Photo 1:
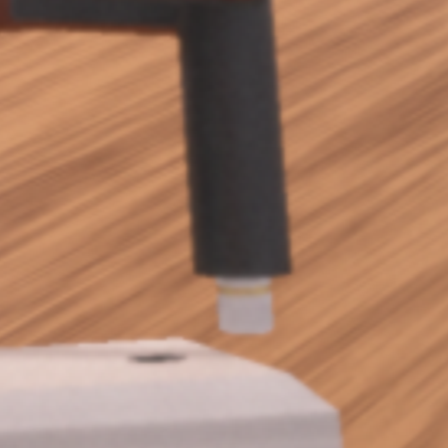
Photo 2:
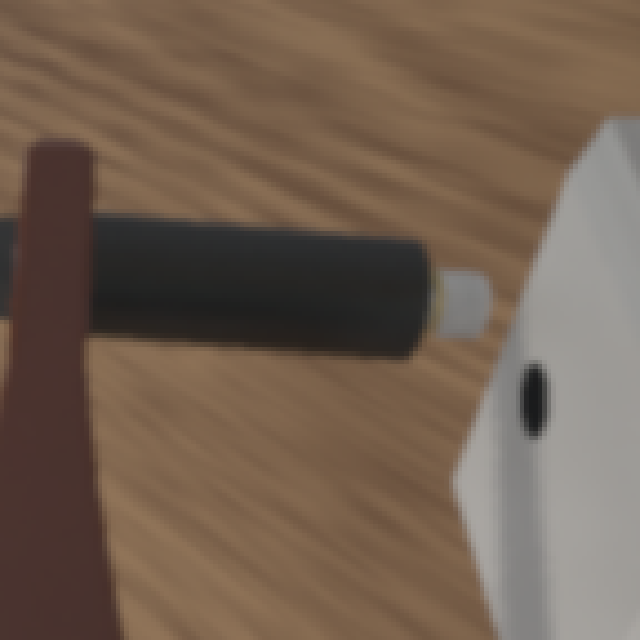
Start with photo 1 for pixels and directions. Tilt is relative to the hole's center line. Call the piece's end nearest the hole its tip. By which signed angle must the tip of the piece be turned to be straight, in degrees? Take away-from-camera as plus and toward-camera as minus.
-6°
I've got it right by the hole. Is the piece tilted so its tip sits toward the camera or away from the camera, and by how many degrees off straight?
Tip away from the camera, 6°
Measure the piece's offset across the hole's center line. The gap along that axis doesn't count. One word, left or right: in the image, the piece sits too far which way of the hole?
right
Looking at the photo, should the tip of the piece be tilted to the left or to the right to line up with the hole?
To the right.
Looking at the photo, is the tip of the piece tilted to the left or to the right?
To the left.
